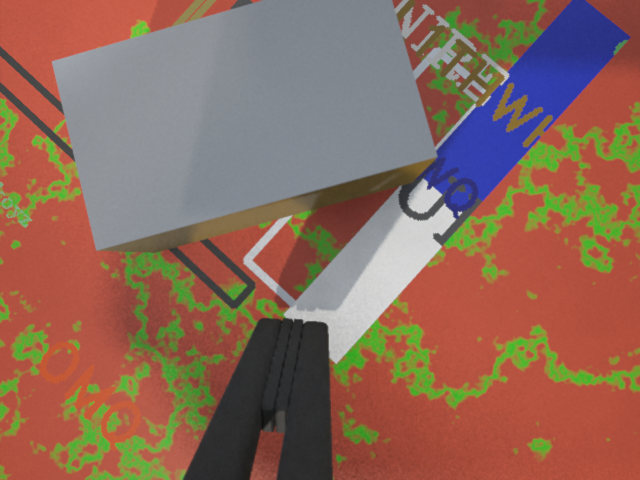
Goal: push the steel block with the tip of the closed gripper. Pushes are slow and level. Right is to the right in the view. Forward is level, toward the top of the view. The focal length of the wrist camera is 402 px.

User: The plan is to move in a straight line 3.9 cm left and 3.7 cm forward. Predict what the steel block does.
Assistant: It slides, and turns clockwise by about 25° (seen from above).

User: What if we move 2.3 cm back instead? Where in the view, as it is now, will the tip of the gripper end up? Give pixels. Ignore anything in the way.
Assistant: (293, 420)

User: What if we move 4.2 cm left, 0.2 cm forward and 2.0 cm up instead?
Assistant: (82, 331)

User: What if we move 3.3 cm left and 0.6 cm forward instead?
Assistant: (165, 304)
